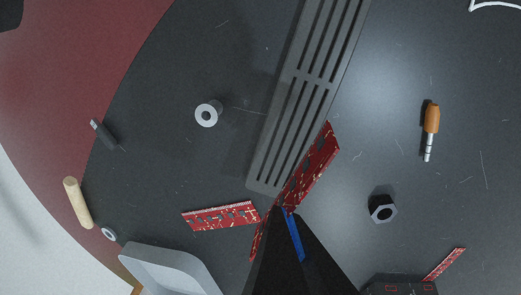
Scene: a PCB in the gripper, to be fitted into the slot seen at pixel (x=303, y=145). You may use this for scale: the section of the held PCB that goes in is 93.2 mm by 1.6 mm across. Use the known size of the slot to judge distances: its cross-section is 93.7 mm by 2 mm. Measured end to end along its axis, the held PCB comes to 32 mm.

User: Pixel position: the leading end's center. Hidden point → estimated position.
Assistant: (287, 183)

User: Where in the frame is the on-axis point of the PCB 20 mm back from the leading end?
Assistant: (285, 205)

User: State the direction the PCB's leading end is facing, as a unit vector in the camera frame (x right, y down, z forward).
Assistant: [0.15, -0.50, 0.85]

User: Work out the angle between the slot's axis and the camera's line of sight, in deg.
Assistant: 27°

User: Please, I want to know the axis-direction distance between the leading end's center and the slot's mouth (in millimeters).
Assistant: 43 mm

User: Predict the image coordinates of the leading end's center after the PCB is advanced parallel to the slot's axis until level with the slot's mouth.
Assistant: (289, 149)

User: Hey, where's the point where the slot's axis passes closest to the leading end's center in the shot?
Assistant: (304, 178)

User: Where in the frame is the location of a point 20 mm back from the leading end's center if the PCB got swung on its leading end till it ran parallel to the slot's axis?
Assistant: (285, 205)

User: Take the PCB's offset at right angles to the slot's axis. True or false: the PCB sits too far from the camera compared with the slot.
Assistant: True

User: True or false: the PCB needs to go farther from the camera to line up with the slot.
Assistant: False

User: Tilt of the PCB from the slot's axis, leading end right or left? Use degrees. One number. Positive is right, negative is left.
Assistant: 0

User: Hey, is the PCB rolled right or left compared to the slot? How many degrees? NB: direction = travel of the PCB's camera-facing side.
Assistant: Right, 7°

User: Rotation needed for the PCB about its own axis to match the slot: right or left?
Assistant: Left

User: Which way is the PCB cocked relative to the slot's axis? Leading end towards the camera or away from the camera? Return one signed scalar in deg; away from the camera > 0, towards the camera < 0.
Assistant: 0

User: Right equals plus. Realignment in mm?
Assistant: 10 mm

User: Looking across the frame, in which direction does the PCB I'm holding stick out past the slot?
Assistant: To the left.
